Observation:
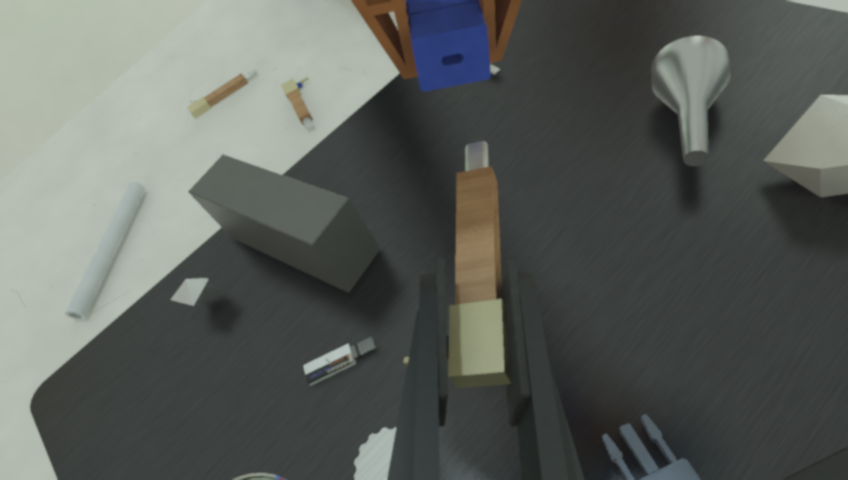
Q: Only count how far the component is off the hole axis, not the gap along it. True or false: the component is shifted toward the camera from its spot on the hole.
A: False
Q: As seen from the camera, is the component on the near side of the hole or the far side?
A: far
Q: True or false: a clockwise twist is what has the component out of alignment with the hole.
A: False
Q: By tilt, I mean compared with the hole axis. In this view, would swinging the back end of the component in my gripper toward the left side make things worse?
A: Yes
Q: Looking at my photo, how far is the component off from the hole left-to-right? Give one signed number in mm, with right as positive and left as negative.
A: +1.3 mm
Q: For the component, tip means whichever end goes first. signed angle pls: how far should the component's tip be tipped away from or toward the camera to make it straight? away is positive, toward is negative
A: +3°
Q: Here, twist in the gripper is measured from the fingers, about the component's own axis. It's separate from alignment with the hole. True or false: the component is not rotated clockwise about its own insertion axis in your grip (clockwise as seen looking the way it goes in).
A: True
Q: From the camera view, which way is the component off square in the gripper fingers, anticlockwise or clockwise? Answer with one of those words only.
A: anticlockwise
